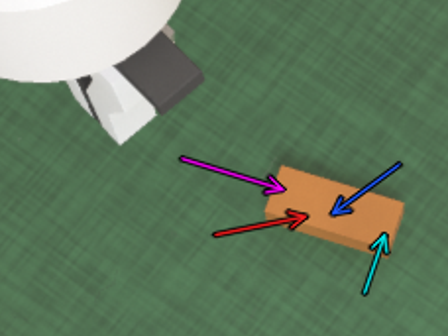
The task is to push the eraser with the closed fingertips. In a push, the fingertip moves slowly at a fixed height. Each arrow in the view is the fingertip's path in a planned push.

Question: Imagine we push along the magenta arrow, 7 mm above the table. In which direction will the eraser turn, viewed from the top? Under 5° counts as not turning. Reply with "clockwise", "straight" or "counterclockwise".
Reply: straight
